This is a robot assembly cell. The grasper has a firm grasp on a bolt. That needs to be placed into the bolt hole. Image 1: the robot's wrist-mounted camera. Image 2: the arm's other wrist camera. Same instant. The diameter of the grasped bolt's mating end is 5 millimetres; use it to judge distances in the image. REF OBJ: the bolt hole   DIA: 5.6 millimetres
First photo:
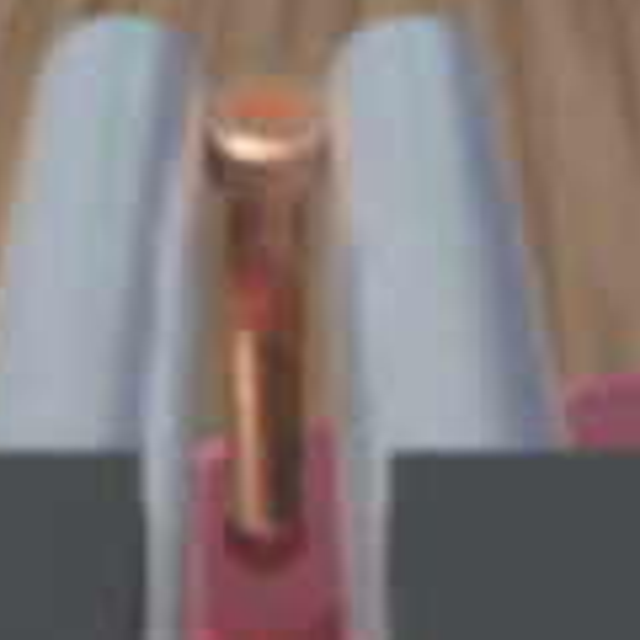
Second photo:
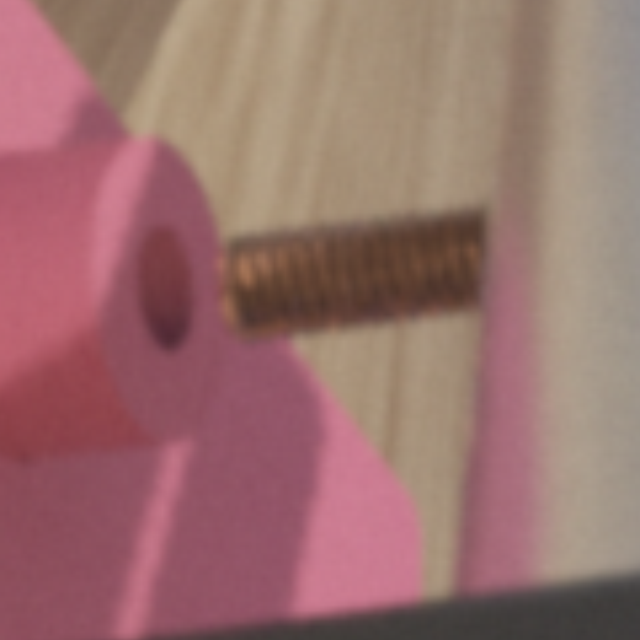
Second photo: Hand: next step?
It's lined up and straight, so slide it straight in.
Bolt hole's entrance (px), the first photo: (265, 534)
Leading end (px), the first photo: (266, 503)
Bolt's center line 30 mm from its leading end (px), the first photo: (266, 107)
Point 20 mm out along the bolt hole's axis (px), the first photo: (265, 288)
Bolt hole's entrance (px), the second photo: (166, 288)
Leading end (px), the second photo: (238, 289)
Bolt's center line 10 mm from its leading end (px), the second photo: (463, 259)
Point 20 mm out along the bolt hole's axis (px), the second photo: (613, 235)
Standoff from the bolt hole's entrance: 3.3 mm
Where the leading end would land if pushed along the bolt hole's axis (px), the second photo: (164, 298)
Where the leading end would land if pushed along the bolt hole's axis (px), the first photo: (266, 541)
